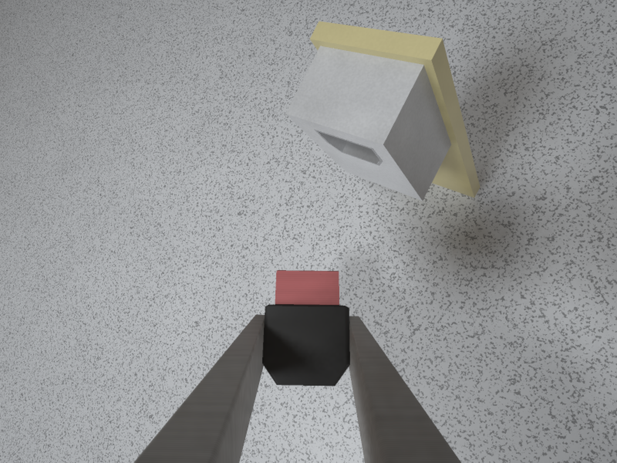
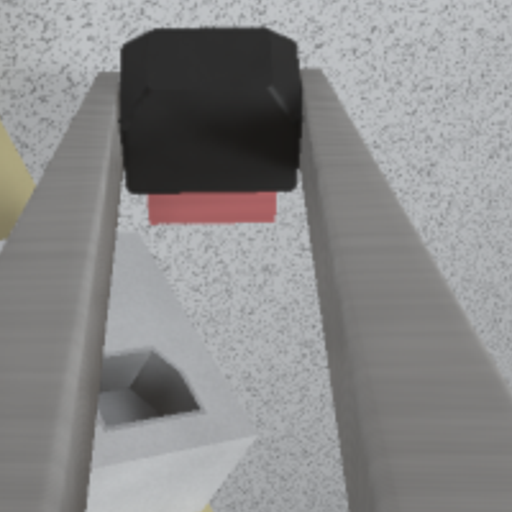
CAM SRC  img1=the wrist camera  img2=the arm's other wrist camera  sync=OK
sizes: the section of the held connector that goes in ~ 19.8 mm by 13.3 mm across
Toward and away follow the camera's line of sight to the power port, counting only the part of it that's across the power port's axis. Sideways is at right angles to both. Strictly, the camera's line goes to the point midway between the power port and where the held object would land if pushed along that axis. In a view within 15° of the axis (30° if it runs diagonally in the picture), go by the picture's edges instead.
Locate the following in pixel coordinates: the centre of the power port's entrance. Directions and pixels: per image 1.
(351, 149)
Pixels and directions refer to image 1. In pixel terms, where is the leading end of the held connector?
(307, 274)
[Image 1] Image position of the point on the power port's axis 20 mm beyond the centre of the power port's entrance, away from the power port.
(323, 204)
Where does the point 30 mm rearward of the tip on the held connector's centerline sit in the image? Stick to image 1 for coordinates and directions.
(306, 370)
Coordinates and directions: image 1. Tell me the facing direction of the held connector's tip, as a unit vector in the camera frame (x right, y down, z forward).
[0.02, -0.95, 0.32]
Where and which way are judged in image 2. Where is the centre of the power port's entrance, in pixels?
(137, 386)
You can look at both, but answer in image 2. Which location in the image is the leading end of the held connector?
(211, 188)
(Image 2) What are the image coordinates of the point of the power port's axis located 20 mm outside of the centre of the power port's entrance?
(185, 311)
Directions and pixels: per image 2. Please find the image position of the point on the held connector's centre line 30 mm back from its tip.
(209, 75)
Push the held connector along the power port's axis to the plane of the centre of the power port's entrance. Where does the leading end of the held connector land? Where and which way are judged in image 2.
(107, 358)
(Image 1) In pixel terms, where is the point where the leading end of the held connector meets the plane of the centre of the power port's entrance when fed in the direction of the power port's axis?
(366, 160)
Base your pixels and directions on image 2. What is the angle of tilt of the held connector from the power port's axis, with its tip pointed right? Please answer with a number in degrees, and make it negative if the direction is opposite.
16.2
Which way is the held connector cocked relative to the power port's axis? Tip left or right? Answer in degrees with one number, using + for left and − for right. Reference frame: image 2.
-16.2
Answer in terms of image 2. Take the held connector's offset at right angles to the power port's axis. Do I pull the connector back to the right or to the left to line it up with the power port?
right
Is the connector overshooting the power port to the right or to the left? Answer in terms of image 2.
left
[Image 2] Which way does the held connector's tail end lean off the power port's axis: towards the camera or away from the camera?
towards
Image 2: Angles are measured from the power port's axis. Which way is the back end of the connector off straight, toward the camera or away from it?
Toward the camera, by 27.7°.
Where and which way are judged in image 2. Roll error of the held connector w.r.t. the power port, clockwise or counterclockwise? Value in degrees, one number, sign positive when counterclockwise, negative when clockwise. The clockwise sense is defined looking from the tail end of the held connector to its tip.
-26.0
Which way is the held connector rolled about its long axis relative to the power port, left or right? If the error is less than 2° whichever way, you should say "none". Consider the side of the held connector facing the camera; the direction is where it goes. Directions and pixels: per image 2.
left
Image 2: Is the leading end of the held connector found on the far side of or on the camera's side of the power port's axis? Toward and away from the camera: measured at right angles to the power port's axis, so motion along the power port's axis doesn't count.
far side
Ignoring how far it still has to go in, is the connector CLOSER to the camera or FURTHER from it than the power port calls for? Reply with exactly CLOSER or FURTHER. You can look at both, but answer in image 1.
FURTHER
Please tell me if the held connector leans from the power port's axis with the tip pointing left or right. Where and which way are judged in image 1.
left
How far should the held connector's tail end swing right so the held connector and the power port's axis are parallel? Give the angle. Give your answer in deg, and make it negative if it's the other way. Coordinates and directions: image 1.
-25.1
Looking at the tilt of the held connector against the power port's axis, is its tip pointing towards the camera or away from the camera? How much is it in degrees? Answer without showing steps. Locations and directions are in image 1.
away, 20.2°
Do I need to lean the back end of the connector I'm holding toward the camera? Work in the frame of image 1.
No.
